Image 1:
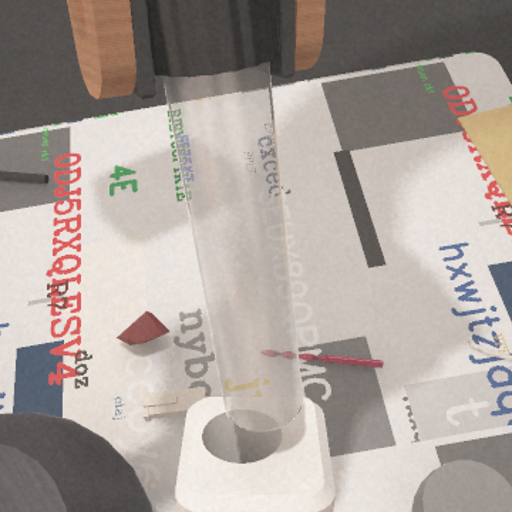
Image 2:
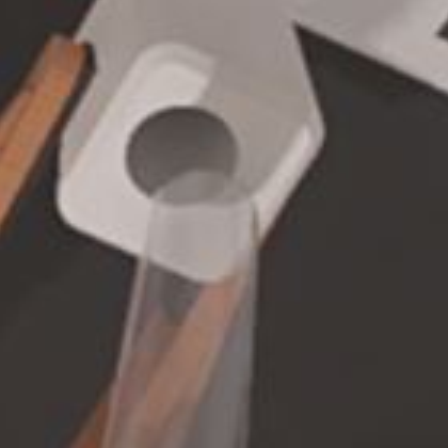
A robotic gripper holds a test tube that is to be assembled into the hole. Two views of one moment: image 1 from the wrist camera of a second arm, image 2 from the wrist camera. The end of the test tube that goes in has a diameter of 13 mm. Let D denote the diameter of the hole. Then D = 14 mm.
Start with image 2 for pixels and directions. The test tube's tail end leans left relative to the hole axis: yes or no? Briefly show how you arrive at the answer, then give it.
Leading end at (204, 215)
30 mm back along its center line: (184, 374)
If it were straight, that would be at (224, 375)
The difference has a component of 39.5 px left
At about 10.18 px/mm, that's 39.5 / 10.18 = 3.9 mm
Its tail end leans asin(3.9 / 30) = 7° that way, so its leading end points right
=> Yes
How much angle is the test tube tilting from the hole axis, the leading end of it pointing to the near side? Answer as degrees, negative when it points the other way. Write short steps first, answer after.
Leading end at (204, 215)
30 mm back along its center line: (184, 374)
If it were straight, that would be at (224, 375)
The difference has a component of 4.0 px to the near side
At about 8.38 px/mm, that's 4.0 / 8.38 = 0.5 mm
Its tail end leans asin(0.5 / 30) = 1° that way, so its leading end points to the far side
=> -1
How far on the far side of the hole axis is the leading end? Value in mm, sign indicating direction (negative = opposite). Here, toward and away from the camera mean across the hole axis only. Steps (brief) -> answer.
Image 2: leading end at (204, 215), hole at (181, 156)
Image 1: leading end at (264, 406), hole at (242, 434)
Let g be the gap along the axis, d the offset away from image 2's camera, and s the offset to the right in image 2
s ≈ 2.0 mm
In image 2 it looks 7.1 mm out along the axis: 0.49 g + 0.87 d - 0.01 s = 7.1
In image 1 it looks 4.5 mm out along the axis: 0.75 g - 0.55 d + 0.36 s = 4.5
Solving: g = 7.8 mm, d = 3.8 mm
=> 3.8
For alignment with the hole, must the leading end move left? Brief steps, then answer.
Leading end at (204, 215), hole at (181, 156)
Gap along the axis ≈ 7.8 mm
Pushed straight in, it lands at (200, 181)
Its miss has a component of 16.0 px right
Scale that way ≈ 8.2 px/mm
Offset = 16.0 / 8.2 = 2.0 mm
=> Yes
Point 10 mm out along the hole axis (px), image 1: (241, 388)
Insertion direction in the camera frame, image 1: [0.00, 0.88, 0.47]
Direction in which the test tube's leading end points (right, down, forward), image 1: [0.12, 0.84, 0.52]
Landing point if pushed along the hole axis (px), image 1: (264, 442)
